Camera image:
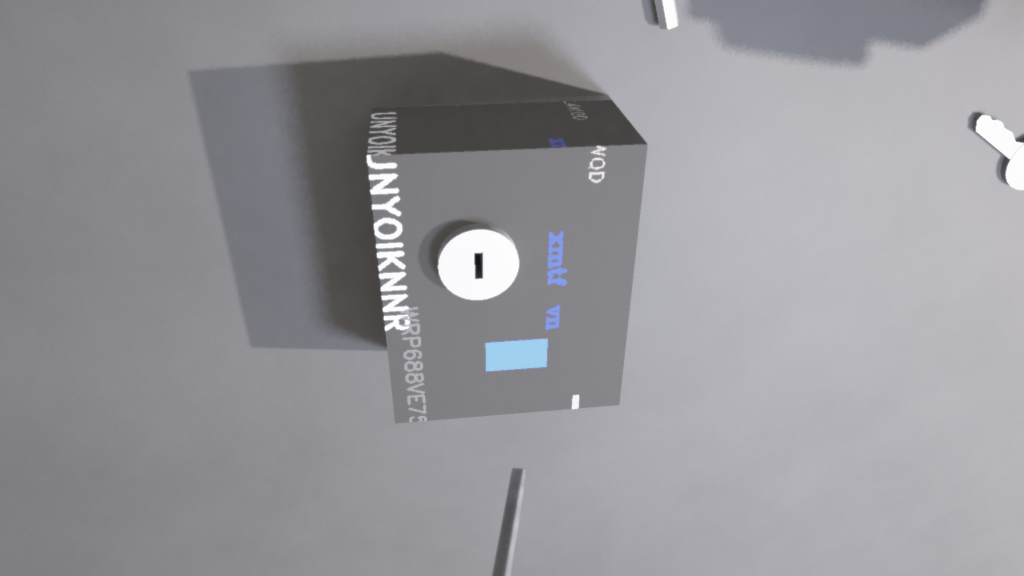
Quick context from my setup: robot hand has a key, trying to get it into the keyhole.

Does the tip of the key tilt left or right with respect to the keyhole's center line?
right

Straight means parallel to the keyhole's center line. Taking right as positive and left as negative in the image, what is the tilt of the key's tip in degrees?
15°

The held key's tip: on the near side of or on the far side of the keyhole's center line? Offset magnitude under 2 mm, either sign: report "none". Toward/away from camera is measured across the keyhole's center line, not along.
near side

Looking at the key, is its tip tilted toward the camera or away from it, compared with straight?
away

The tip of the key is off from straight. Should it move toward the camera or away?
toward

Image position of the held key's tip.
(519, 473)

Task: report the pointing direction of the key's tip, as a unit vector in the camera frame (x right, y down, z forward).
[0.14, -0.52, 0.85]

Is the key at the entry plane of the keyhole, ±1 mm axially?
no

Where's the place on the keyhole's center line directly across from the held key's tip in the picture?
(522, 510)

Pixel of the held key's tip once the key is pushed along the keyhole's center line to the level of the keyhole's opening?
(475, 236)
